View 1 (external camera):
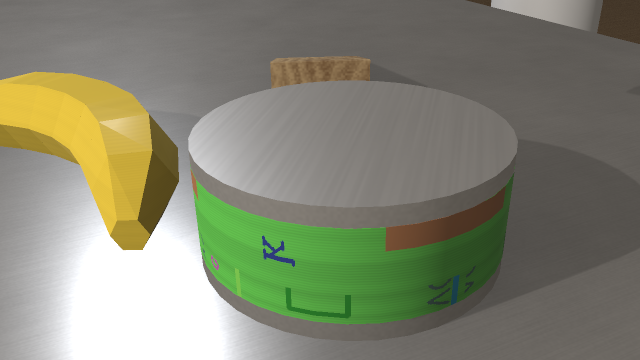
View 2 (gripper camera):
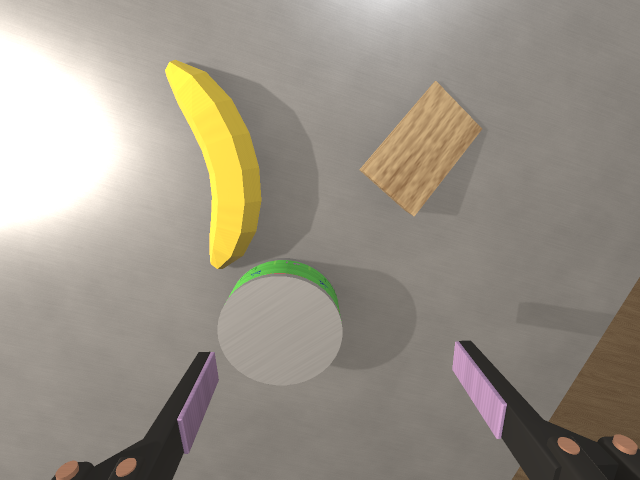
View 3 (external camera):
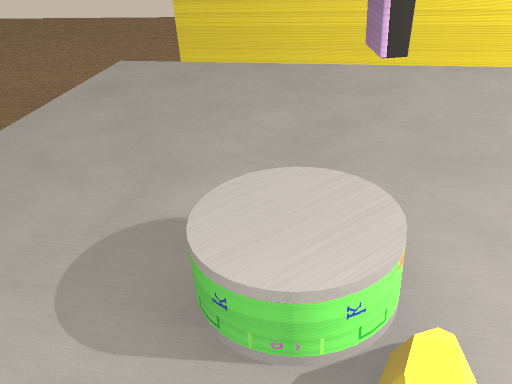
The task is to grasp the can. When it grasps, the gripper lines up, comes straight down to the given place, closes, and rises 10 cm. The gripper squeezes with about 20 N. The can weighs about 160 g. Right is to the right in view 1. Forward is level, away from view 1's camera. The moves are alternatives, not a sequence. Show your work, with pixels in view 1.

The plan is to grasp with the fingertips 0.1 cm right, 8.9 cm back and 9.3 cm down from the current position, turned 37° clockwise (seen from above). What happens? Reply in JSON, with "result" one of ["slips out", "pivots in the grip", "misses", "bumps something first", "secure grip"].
Open fingertips: (131, 314) and (588, 274)
Their height above the table: 1.3 cm
Way in: clear.
The fingers overlap it by 2.2 cm from their tips.
They meet a corner or a slope.
That's too steep for friction to hold.
Answer: {"result": "slips out"}

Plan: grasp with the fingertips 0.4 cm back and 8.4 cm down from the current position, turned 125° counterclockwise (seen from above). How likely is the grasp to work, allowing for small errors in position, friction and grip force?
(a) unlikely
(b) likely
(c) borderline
Open fingertips: (207, 107) and (503, 123)
Their height above the table: 2.3 cm
Way in: clear.
The fingers overlap it by 1.2 cm from their tips.
They only catch its edge, so the first finger pushes it aside.
Answer: a
